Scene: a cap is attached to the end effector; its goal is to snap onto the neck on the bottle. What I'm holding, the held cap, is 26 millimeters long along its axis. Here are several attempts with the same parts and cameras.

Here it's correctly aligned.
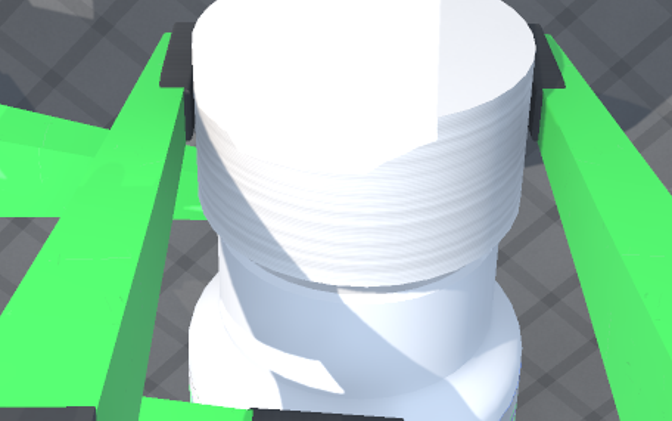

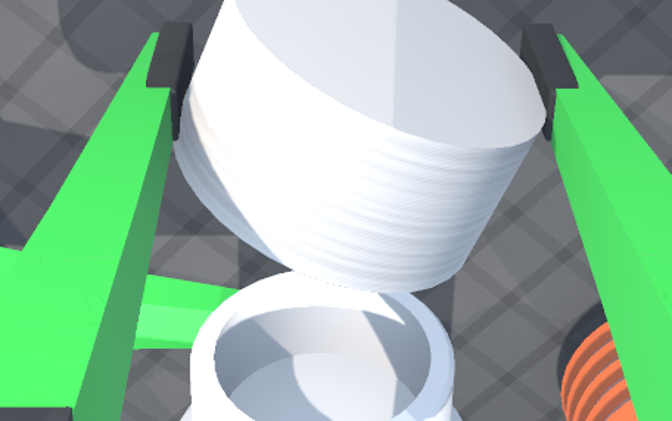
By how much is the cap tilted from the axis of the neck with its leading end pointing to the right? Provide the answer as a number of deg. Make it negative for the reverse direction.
-21.7
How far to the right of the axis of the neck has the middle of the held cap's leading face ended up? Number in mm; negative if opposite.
0.1
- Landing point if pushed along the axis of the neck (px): (323, 349)
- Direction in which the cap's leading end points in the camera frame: [-0.39, 0.84, 0.37]

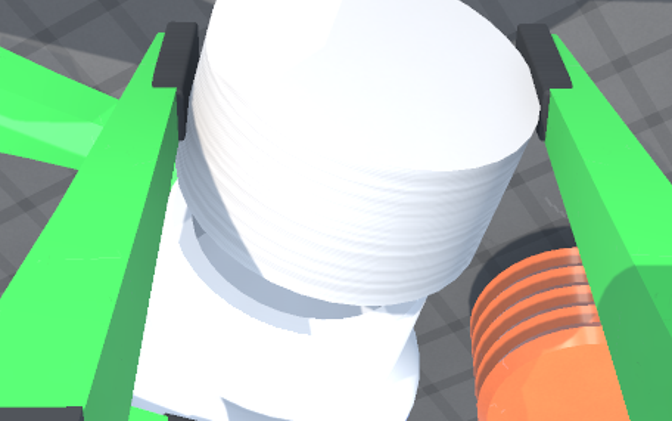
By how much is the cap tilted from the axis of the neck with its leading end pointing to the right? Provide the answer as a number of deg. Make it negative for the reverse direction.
0.0
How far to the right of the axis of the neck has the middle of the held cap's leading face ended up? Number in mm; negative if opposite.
1.5
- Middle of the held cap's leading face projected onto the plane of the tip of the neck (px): (316, 222)
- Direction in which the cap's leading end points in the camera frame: [-0.28, 0.82, 0.49]

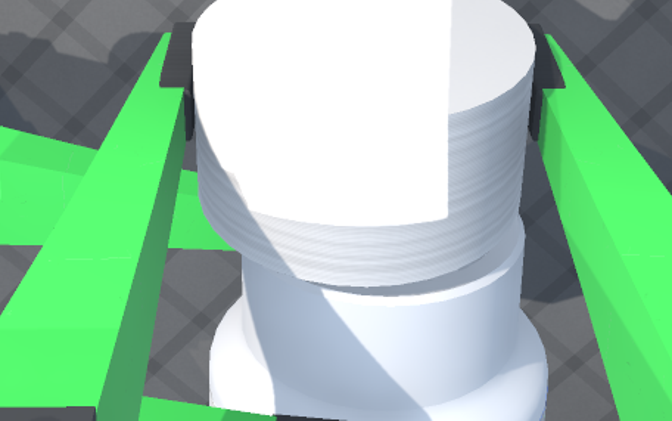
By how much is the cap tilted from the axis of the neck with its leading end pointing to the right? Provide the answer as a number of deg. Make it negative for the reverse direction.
-0.2
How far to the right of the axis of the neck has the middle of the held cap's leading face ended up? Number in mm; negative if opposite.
-3.9
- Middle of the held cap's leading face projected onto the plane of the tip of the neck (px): (358, 215)
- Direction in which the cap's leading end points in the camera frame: [-0.02, 0.91, 0.40]

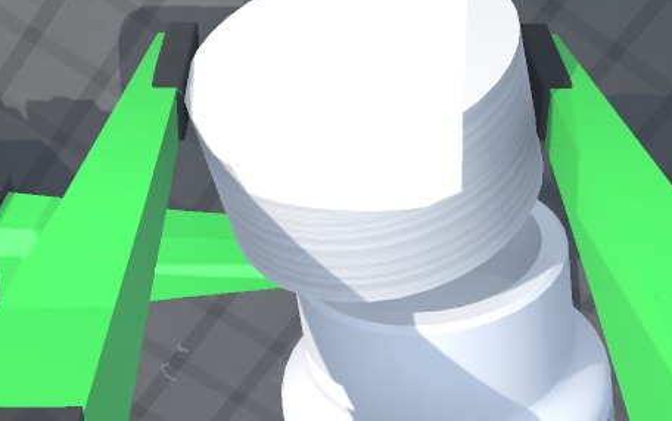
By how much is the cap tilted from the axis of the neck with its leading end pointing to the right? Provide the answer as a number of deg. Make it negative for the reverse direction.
5.6
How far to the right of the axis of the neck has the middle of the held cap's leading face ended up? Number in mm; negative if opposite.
-5.6
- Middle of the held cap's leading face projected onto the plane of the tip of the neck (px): (393, 247)
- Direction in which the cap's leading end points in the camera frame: [0.21, 0.84, 0.49]

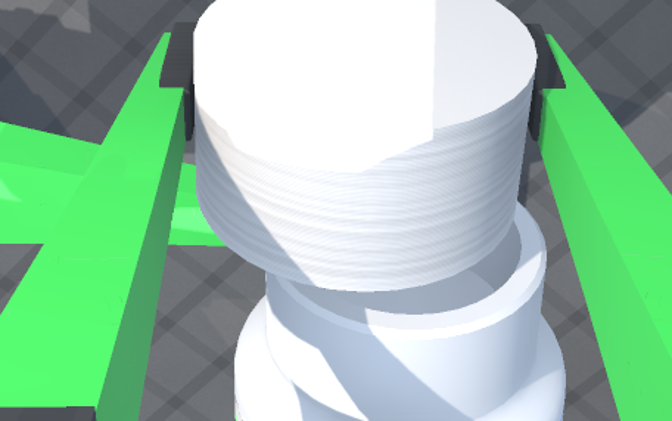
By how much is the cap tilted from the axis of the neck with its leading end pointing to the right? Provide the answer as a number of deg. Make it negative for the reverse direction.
-1.6
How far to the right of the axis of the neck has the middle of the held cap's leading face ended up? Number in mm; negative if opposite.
-8.1
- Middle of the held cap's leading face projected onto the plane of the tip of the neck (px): (355, 227)
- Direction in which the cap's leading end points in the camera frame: [-0.05, 0.90, 0.43]

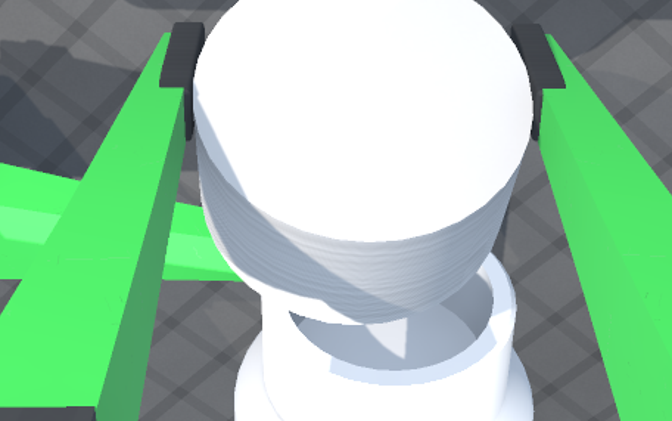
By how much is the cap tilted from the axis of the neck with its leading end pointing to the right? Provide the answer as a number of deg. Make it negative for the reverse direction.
-3.1
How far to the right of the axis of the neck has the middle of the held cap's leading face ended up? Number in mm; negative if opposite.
-6.8
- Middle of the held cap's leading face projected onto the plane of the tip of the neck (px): (350, 289)
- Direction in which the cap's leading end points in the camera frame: [-0.06, 0.67, 0.74]

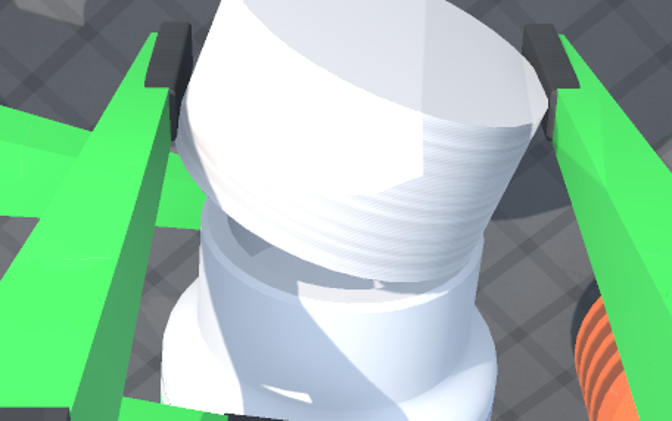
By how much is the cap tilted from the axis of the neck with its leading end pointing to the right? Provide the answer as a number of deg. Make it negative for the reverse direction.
-17.3
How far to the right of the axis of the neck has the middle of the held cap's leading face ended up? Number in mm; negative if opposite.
-3.1
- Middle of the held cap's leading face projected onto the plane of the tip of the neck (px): (323, 214)
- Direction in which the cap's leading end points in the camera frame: [-0.38, 0.87, 0.31]
